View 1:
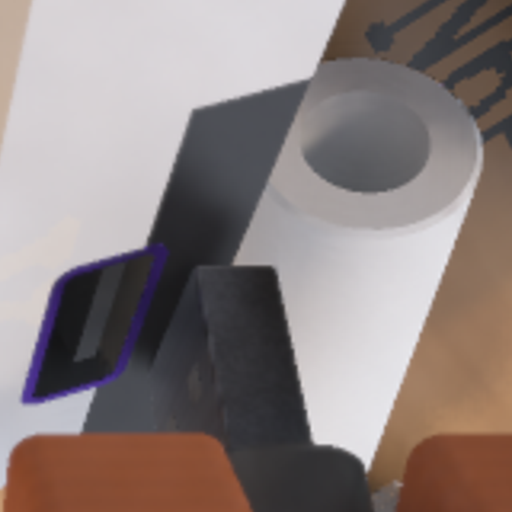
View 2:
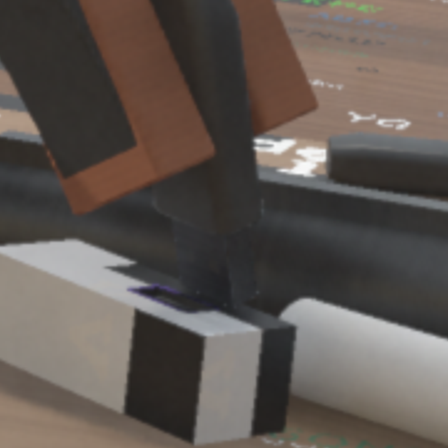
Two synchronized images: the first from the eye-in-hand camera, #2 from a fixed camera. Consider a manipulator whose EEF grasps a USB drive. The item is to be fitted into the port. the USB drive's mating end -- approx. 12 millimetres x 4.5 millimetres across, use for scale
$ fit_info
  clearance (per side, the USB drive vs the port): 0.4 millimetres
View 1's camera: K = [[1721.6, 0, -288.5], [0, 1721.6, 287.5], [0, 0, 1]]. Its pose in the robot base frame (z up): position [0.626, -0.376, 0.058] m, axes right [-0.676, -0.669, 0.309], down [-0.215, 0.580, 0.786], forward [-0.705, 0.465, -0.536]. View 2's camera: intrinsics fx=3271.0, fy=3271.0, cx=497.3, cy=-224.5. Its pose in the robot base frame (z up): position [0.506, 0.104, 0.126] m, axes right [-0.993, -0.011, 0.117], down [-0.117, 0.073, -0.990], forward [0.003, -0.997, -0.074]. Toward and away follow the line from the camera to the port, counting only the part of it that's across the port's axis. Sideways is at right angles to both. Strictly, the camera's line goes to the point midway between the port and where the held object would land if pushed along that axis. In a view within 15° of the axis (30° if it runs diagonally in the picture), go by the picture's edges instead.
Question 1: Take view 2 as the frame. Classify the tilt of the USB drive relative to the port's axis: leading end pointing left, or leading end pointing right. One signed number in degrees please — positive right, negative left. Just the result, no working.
13

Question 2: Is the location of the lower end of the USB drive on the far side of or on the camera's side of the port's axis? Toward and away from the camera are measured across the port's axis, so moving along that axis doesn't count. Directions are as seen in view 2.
Far side

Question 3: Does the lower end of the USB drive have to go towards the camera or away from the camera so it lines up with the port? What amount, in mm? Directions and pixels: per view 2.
Towards, 3.7 mm

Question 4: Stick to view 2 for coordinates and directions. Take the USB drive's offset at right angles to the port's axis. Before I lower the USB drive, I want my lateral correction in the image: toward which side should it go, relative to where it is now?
The left.

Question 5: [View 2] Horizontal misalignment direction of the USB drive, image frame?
right

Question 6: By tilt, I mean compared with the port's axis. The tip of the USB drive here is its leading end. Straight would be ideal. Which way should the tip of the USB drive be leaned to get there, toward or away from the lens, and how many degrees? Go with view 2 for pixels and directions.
Toward the lens, 13°

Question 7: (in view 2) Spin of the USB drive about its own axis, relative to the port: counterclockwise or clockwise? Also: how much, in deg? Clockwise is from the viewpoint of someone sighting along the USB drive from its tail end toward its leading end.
0°

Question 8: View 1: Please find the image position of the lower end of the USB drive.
[208, 321]

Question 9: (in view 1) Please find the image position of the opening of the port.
[90, 329]

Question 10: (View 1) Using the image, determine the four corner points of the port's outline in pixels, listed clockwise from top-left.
[66, 276], [157, 250], [112, 376], [30, 400]

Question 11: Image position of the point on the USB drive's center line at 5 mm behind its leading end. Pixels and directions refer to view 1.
[222, 398]

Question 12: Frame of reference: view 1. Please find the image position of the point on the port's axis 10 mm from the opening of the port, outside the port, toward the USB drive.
[172, 481]

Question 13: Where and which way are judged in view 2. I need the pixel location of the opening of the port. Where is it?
[173, 299]

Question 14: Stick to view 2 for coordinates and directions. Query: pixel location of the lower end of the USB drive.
[218, 291]

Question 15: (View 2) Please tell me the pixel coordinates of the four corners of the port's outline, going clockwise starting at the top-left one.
[129, 289], [159, 286], [216, 309], [187, 312]

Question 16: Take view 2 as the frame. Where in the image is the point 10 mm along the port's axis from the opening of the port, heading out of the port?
[180, 228]

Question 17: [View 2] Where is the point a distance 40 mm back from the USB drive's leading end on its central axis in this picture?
[184, 27]

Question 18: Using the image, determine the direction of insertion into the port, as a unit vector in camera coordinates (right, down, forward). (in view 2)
[-0.12, 0.99, 0.07]

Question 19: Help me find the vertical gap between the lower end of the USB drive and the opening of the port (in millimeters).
0.9 mm

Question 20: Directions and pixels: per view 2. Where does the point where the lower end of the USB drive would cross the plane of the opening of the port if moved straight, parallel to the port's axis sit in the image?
[218, 297]

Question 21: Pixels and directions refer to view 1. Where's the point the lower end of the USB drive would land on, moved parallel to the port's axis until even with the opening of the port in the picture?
[200, 308]

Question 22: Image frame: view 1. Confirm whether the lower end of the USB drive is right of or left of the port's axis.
Right

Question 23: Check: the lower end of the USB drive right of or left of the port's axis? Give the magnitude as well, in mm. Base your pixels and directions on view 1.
Right, 5.8 mm
